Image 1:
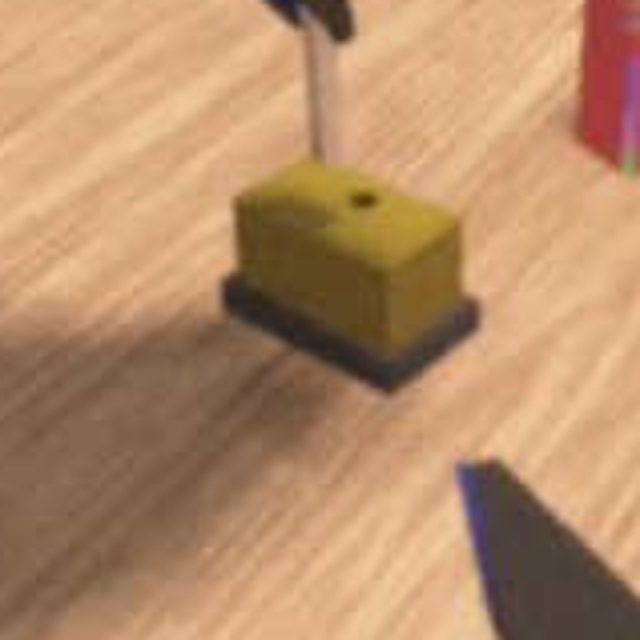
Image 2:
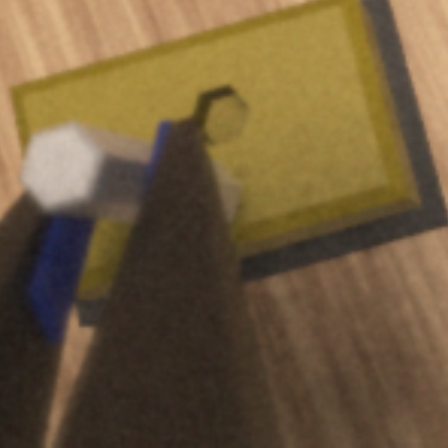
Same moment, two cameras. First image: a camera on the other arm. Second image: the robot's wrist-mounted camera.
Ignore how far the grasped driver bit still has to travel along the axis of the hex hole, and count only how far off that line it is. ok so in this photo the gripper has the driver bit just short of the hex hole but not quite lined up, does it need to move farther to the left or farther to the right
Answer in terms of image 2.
farther to the left

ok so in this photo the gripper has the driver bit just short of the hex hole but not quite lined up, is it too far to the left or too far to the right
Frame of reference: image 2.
too far to the right

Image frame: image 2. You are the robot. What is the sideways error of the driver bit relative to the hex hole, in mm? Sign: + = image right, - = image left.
+2.0 mm

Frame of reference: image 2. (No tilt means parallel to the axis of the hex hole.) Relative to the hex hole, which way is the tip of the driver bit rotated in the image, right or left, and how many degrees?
Right, 2 degrees

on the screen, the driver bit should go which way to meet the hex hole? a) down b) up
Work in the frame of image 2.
b

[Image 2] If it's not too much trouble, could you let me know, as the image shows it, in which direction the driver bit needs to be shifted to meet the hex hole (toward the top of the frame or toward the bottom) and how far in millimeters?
Toward the top of the frame, 8.7 mm
